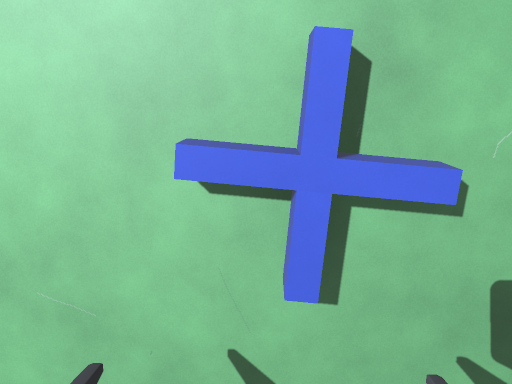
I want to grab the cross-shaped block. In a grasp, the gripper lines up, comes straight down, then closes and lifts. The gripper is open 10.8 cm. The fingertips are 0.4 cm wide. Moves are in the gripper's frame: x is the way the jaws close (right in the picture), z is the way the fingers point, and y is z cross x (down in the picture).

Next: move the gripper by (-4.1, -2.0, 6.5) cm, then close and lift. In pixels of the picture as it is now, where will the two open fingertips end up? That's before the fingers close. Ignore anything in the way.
(67, 242) and (292, 248)

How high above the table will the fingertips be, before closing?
1.4 cm

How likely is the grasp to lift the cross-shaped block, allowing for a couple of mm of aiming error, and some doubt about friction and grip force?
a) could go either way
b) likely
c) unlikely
c

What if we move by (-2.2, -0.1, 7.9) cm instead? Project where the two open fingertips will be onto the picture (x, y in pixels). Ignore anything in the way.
(118, 271) and (327, 277)

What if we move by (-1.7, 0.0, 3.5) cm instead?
(95, 314) and (354, 322)
